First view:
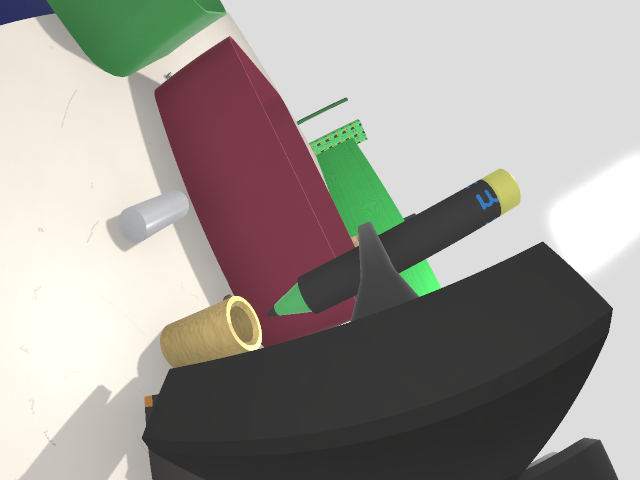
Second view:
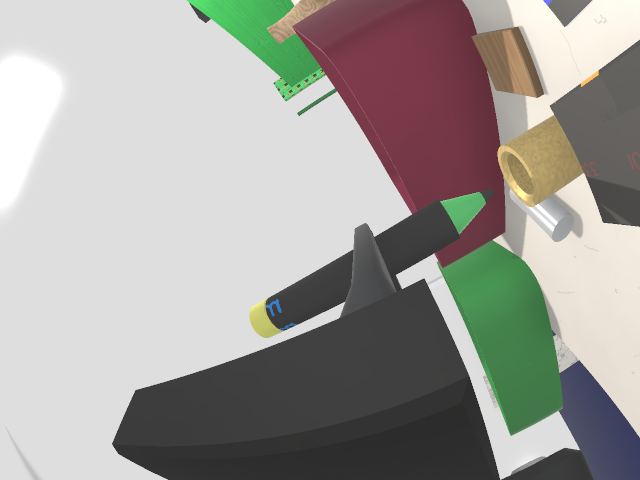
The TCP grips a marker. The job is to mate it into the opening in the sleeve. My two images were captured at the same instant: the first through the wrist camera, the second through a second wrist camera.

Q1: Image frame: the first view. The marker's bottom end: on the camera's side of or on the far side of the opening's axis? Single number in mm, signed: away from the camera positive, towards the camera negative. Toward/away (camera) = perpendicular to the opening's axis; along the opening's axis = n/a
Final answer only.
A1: 0.0
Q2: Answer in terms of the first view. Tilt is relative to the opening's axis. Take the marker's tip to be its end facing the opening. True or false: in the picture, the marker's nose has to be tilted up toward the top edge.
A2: True
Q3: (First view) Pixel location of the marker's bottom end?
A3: [267, 314]
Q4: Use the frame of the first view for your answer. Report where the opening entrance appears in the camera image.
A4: [245, 322]
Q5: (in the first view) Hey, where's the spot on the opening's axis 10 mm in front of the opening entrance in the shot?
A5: [264, 315]
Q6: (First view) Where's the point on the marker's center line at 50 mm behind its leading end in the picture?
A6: [377, 259]
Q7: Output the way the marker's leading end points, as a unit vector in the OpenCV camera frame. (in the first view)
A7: [-0.87, 0.47, 0.18]
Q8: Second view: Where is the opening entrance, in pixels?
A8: [517, 176]
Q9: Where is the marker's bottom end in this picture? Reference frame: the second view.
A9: [492, 191]
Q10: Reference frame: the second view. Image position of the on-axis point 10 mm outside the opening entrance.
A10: [496, 189]
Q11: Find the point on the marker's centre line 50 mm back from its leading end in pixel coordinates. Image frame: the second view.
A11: [378, 259]
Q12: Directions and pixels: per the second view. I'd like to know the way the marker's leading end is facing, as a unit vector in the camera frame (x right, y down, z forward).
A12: [0.80, -0.50, -0.34]
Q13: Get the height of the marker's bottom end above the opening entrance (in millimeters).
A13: 11.8 mm
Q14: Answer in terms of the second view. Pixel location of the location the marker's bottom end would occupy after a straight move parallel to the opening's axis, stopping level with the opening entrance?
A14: [517, 176]
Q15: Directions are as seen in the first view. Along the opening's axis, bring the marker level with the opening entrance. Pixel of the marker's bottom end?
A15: [245, 323]
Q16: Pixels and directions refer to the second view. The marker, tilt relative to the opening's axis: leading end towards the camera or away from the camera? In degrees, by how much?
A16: Towards, 3 deg
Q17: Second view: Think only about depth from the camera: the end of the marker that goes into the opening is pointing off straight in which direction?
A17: Toward the camera
